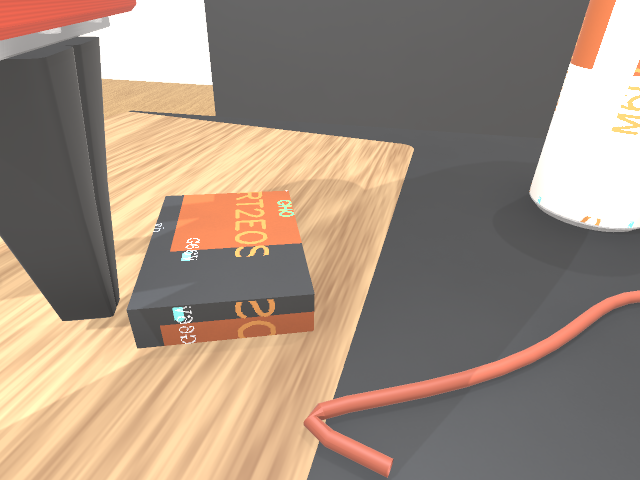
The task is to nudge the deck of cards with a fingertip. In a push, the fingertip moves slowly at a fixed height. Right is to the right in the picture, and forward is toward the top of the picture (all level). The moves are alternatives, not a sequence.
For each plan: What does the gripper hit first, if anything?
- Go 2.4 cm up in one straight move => Nothing
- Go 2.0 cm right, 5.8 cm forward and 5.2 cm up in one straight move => Nothing
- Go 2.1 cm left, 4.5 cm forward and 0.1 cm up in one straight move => Nothing
